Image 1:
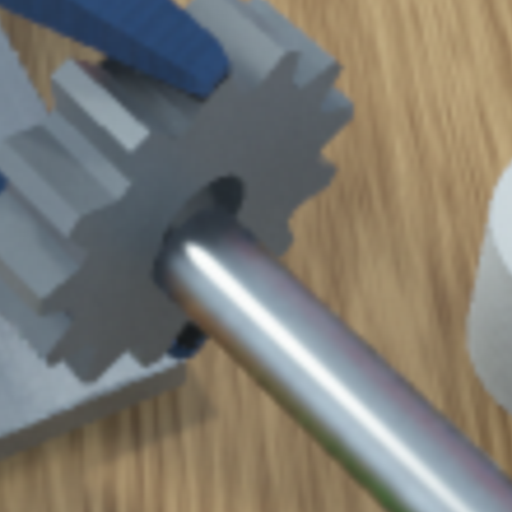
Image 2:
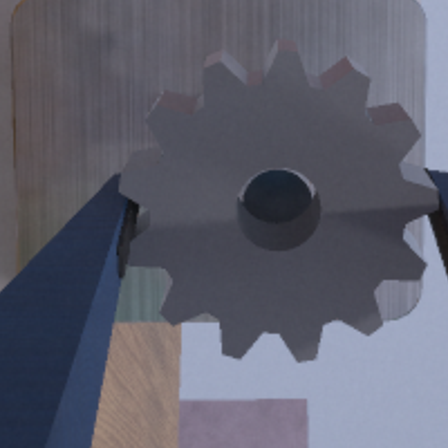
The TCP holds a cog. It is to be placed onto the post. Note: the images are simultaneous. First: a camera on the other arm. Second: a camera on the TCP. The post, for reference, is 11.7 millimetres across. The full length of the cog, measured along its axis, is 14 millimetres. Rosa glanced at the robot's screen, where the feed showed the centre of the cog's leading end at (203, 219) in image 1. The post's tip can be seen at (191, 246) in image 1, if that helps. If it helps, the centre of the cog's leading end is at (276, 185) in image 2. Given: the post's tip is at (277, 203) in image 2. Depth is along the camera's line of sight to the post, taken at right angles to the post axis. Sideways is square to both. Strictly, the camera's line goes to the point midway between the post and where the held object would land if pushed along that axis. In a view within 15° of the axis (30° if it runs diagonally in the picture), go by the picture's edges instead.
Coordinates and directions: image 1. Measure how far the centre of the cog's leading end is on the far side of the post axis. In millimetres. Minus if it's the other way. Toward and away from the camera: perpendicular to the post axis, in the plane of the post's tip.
1.9
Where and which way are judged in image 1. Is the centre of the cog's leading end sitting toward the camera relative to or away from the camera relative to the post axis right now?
away
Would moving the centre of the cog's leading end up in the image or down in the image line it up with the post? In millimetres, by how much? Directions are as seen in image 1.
down, 3.2 mm
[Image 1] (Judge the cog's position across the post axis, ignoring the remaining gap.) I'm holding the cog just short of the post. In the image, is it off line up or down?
up
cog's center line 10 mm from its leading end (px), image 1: (148, 167)
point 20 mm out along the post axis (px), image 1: (82, 141)
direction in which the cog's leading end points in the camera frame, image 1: [0.69, 0.54, -0.49]
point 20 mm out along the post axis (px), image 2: (280, 242)
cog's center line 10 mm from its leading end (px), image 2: (277, 202)
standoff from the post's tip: 2.1 mm
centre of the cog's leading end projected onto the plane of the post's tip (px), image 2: (276, 181)
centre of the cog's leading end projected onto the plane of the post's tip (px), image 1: (215, 230)
